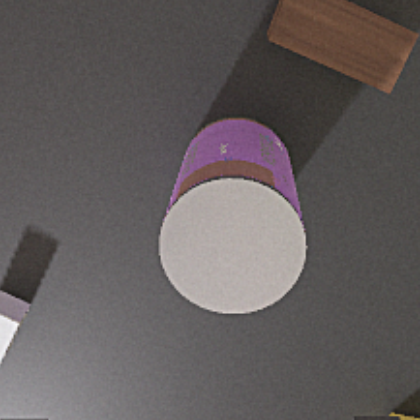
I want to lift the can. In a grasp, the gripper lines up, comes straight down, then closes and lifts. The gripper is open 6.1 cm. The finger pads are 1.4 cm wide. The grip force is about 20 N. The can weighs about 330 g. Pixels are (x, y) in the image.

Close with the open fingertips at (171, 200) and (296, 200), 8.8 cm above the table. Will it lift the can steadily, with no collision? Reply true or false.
false
